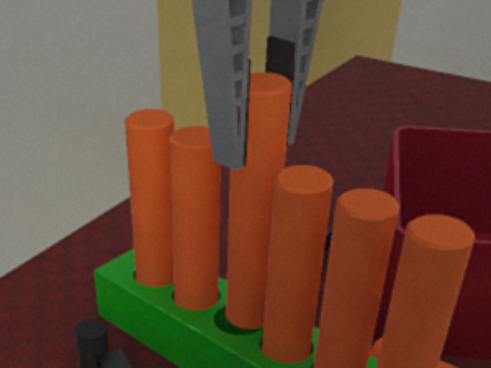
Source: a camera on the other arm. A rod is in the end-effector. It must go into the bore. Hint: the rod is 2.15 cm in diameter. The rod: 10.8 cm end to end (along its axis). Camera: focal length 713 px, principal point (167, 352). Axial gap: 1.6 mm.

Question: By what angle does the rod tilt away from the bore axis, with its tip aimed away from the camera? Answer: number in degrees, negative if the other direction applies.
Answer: 0

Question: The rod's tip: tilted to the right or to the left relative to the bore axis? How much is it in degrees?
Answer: 0 degrees
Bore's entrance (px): (239, 319)
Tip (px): (249, 315)
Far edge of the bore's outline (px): (240, 303)
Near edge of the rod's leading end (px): (248, 328)
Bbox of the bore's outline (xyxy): [213, 303, 265, 335]
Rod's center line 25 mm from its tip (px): (251, 271)
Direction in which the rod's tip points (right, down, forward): [0.03, 0.76, 0.65]
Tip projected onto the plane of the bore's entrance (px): (248, 318)
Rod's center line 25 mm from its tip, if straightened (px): (251, 271)
